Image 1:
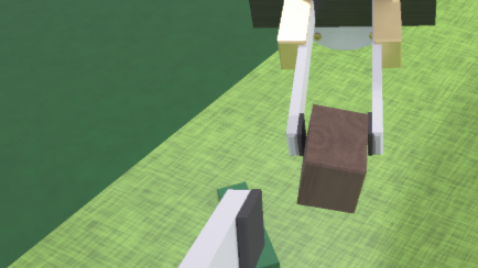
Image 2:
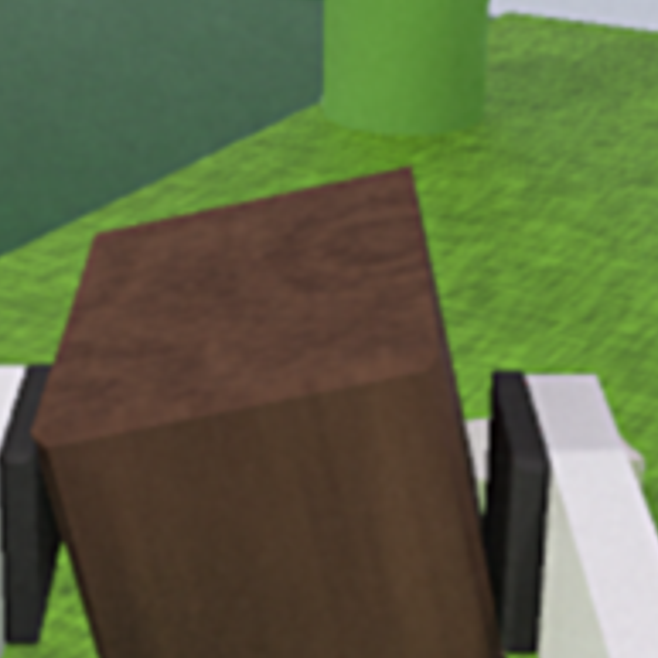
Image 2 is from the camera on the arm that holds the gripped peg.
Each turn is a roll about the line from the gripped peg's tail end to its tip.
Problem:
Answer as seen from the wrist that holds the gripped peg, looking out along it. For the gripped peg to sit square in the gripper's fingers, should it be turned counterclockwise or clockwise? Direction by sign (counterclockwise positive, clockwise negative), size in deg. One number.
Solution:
-14
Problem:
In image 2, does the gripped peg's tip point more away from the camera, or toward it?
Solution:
away
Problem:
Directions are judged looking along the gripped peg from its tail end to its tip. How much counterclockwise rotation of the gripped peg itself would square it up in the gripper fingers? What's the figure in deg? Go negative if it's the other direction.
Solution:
-14
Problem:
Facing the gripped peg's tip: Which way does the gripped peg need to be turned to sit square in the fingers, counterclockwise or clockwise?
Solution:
counterclockwise
